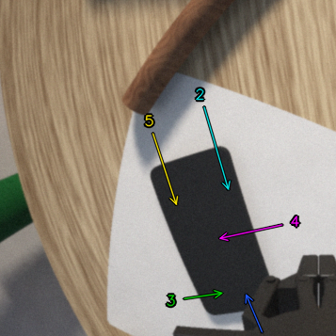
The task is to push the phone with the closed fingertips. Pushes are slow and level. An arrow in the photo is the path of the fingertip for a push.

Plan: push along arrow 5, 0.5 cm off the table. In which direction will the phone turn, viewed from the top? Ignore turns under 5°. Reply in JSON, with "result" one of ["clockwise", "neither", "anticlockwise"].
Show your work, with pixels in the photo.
The push goes from [152, 133] to [176, 204].
In the photo, it goes mostly down.
The center of mass is at [214, 239].
The push's line passes left of the center of mass.
Pushing down, left of the center of mass, turns it counterclockwise.
Answer: {"result": "anticlockwise"}
